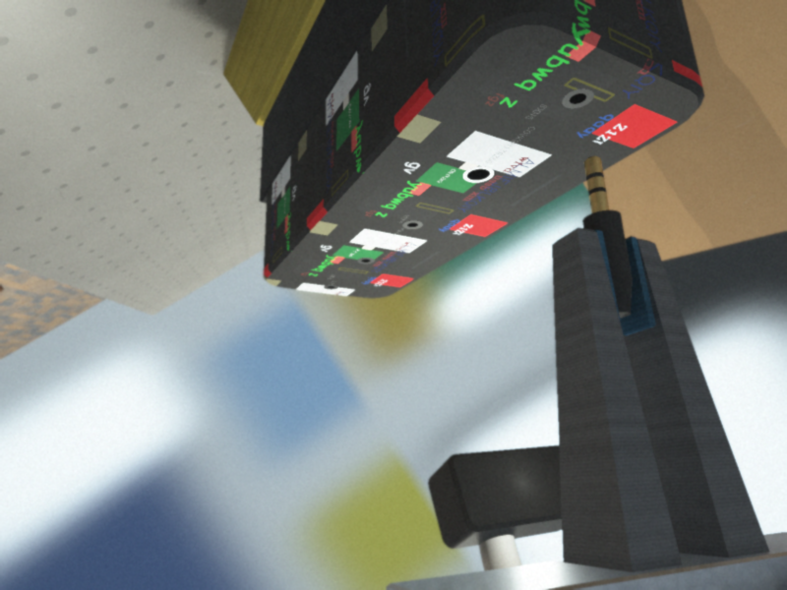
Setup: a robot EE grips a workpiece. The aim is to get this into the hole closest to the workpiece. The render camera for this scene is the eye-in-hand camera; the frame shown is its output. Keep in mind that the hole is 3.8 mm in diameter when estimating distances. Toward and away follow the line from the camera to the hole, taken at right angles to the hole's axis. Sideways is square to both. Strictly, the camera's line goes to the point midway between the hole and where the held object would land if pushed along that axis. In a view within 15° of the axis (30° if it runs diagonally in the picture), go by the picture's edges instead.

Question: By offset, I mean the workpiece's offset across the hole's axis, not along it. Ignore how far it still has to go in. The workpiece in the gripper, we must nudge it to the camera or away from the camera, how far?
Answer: Away from the camera, 2.7 mm.
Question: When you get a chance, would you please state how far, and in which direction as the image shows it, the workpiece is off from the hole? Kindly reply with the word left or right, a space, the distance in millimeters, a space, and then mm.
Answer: right 1.0 mm
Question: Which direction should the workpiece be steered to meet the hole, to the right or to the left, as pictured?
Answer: It should be steered to the left.
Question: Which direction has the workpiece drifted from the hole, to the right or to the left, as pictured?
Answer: It has drifted to the right.
